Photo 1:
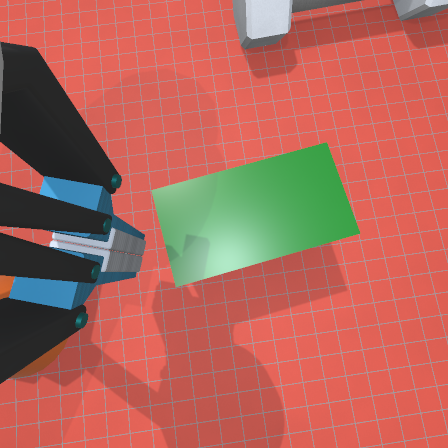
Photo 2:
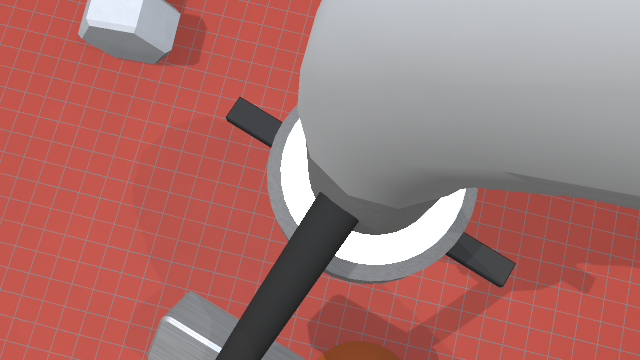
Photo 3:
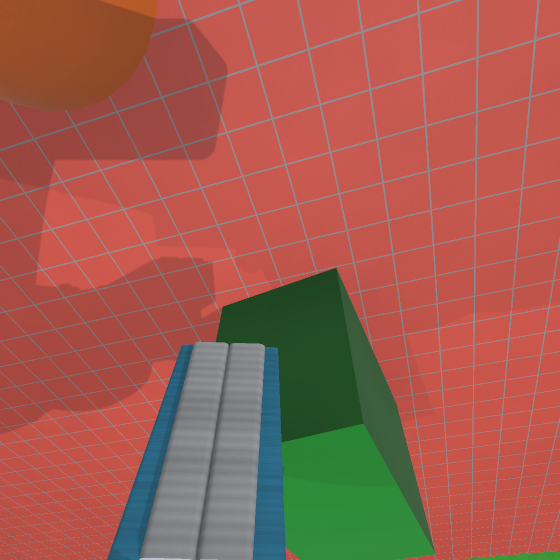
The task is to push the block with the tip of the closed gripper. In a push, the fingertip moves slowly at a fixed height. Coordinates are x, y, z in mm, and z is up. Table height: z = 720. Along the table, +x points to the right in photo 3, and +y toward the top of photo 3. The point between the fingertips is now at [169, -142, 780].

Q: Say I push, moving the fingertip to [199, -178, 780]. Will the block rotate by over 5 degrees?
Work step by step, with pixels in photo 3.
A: The push goes from [231, 373] to [339, 451].
In photo 3, it goes mostly right.
The center of mass is at [324, 424]. Projected to the push's height, it's at [330, 495].
The push's line passes above the center of mass.
Pushing right, above the center of mass, turns it clockwise.
Answer: Yes.

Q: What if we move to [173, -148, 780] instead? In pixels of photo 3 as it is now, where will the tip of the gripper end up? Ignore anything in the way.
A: [246, 389]

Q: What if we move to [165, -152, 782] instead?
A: [218, 402]

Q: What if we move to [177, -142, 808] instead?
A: [255, 489]

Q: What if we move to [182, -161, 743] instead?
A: [284, 325]

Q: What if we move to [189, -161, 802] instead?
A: [313, 501]

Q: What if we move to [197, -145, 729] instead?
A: [327, 264]

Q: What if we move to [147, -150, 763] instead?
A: [164, 343]
